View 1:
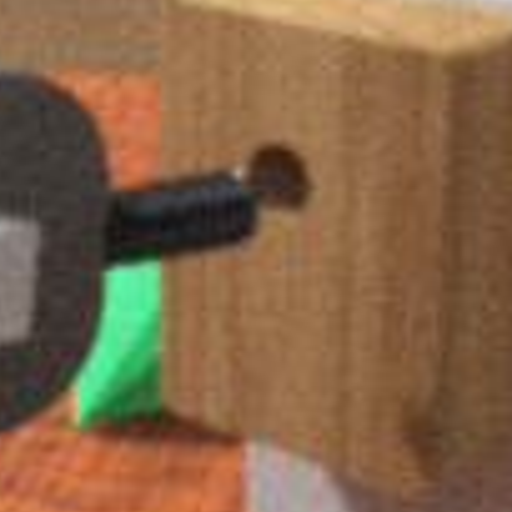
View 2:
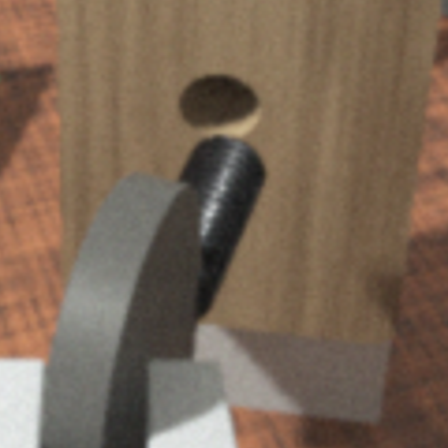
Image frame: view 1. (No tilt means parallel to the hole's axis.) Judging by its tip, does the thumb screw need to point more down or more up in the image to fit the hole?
up
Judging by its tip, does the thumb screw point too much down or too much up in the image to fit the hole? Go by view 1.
down
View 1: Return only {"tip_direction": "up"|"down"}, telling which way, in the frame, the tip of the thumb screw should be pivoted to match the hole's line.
{"tip_direction": "up"}
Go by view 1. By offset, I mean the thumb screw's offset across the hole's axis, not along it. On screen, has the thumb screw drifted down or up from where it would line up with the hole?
Down
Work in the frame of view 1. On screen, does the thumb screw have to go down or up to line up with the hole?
Up
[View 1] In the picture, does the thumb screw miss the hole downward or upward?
It misses downward in the picture.
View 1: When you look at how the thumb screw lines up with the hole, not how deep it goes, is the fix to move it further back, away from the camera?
Yes
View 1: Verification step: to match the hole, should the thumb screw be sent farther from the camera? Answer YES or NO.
YES
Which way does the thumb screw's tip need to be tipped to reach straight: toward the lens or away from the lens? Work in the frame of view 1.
Away from the lens, by 9°.
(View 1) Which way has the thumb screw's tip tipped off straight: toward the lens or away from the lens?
Toward the lens, by 9°.
